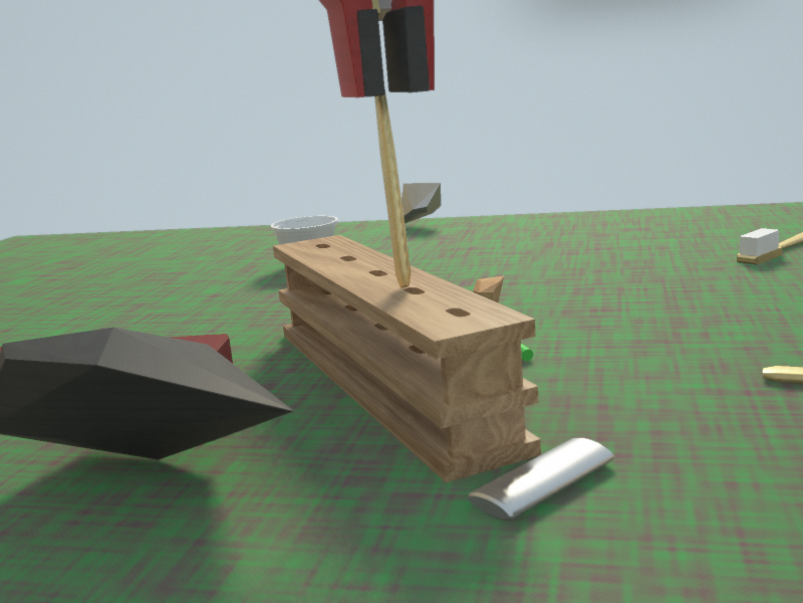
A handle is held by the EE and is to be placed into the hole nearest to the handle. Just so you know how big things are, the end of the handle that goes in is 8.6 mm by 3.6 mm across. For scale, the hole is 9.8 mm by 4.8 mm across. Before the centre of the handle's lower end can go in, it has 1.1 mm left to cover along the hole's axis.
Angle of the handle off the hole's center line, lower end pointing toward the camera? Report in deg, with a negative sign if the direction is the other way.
+21.7

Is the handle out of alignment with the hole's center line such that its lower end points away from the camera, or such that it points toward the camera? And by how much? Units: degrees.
21.7° toward

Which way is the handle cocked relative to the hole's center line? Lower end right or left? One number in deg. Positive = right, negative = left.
+2.5

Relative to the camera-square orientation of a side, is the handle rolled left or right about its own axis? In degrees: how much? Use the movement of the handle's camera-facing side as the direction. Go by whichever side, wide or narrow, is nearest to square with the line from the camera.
16.5° right

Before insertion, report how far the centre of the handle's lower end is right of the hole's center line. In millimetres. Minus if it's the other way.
-2.7

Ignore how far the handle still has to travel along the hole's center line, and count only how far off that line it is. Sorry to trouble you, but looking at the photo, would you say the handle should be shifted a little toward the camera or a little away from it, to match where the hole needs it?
toward

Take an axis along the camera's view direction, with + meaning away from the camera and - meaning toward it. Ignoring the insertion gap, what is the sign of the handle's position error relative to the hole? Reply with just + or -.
+

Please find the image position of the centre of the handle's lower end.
[404, 286]

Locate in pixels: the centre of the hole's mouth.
[414, 290]

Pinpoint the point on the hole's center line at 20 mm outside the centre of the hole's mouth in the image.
[408, 228]

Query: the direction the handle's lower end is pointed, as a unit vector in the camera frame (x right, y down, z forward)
[0.13, 0.99, -0.11]

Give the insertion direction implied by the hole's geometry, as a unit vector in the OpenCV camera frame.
[0.09, 0.96, 0.27]

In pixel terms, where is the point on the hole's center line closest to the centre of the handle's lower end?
[413, 287]

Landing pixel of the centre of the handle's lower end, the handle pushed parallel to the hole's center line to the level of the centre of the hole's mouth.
[405, 289]

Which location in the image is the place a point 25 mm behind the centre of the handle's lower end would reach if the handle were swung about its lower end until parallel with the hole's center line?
[398, 208]
